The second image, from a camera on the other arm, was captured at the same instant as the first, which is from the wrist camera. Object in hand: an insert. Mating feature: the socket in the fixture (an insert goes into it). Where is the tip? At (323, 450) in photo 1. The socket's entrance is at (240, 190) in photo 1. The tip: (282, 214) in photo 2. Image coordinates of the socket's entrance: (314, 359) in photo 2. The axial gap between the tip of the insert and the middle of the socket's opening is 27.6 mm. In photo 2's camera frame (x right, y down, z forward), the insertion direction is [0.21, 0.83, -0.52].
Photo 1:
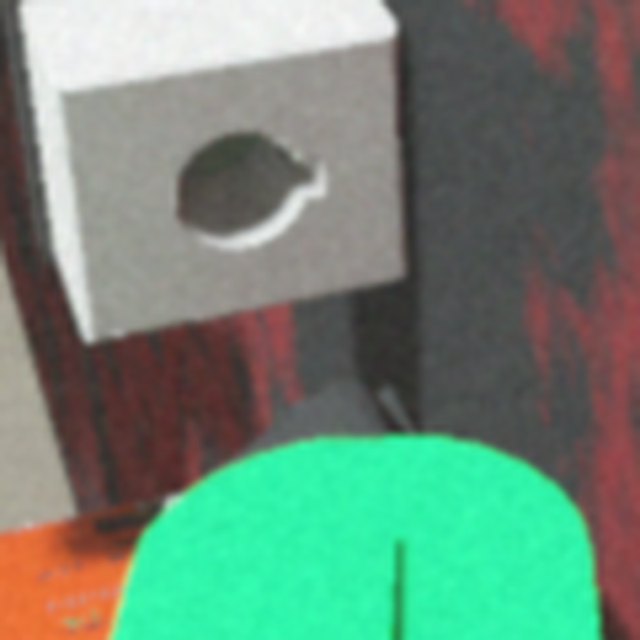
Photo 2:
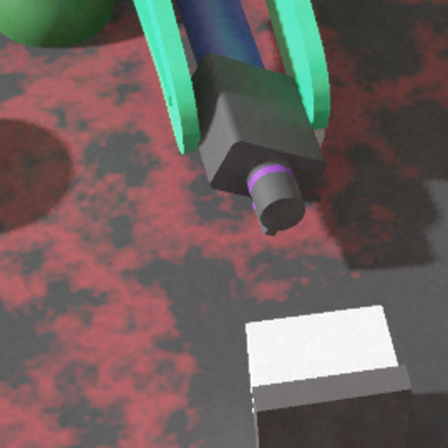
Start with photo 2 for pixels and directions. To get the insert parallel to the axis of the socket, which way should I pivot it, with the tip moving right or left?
left

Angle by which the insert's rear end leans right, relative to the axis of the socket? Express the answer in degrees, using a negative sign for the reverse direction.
-5

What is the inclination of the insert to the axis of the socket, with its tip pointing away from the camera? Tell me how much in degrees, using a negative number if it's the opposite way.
1

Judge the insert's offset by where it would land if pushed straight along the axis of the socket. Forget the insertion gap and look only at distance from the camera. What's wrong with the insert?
Too close to the camera.

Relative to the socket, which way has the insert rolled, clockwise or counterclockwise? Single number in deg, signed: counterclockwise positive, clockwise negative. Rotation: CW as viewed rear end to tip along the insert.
29
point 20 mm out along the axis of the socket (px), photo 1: (321, 365)
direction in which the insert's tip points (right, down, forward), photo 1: [-0.34, -0.45, 0.82]
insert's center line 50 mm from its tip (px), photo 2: (213, 15)
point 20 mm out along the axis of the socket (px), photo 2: (291, 258)
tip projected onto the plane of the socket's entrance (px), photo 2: (313, 351)
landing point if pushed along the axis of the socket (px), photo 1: (210, 194)
